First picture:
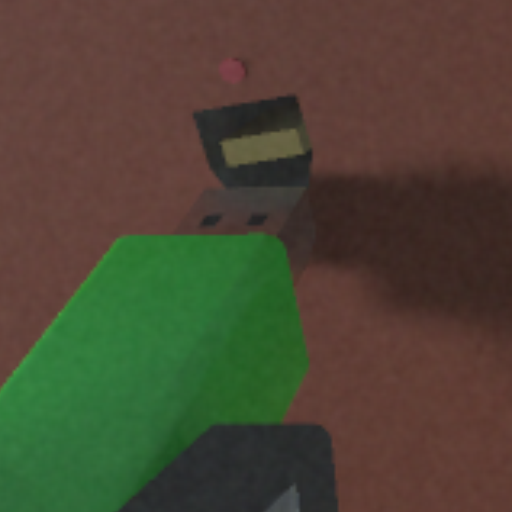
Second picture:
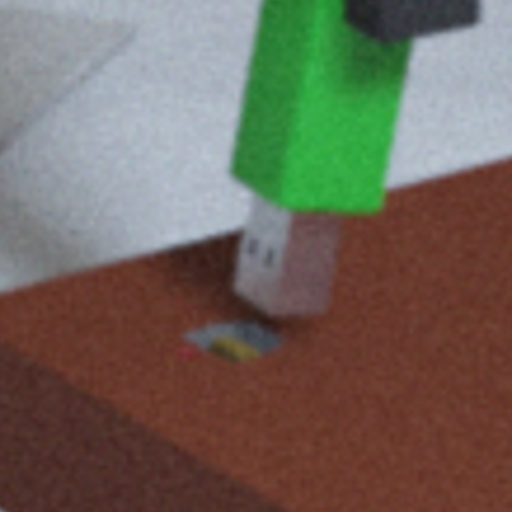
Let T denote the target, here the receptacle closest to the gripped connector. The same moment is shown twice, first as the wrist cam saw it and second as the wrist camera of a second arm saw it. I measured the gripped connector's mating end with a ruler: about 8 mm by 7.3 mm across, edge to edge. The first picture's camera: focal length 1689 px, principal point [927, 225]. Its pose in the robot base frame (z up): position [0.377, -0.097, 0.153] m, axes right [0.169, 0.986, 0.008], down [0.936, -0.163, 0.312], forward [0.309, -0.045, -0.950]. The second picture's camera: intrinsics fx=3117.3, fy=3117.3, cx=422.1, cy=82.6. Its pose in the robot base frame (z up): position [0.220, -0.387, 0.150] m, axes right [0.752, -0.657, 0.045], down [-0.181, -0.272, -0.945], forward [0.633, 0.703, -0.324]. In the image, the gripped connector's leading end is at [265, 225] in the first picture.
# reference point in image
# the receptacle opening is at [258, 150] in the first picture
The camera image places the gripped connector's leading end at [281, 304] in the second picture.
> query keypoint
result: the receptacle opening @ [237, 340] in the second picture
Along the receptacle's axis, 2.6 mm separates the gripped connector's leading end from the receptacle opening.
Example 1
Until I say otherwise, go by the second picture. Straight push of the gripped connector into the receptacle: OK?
No. Tilt the gripped connector's tail end 9 degrees left and 7 degrees to the near side, pivoting on its leading end. Turn it 10 degrees counterclockwise, as seen from its tail end. Move the gripped connector 4.5 mm left and 3.5 mm to the near side. Then slide it straight in.
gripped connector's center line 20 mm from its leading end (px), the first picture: [178, 363]
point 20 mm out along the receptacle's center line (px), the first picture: [153, 227]
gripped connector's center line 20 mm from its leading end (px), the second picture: [317, 120]
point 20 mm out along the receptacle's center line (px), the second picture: [242, 158]
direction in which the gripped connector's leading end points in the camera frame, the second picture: [-0.19, 0.96, 0.20]
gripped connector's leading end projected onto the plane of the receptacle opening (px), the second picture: [280, 327]
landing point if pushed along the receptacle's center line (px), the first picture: [277, 215]
